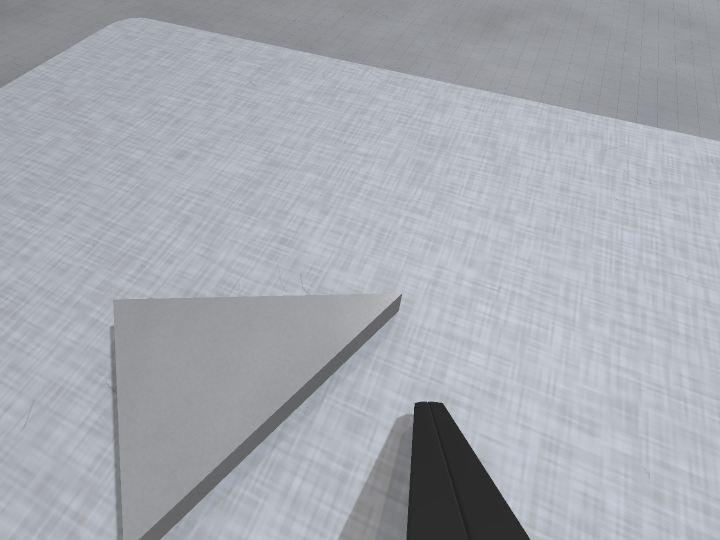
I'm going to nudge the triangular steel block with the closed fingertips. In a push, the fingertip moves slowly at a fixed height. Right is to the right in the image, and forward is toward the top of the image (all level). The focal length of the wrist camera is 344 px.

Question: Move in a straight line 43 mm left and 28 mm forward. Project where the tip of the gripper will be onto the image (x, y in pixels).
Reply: (276, 313)

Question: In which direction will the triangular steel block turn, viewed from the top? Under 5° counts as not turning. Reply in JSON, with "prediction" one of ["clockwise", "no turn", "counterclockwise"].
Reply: {"prediction": "counterclockwise"}
